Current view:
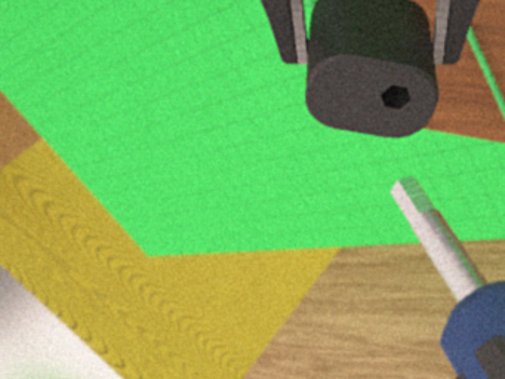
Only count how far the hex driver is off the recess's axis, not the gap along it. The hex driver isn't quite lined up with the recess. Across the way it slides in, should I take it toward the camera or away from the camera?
toward
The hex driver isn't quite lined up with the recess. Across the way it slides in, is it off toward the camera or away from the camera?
away
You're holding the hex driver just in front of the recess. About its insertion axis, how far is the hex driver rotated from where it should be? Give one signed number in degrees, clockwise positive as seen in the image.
-16°
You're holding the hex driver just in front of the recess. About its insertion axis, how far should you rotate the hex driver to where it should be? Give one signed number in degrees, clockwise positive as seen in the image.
+16°
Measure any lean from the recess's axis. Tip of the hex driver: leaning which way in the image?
Left
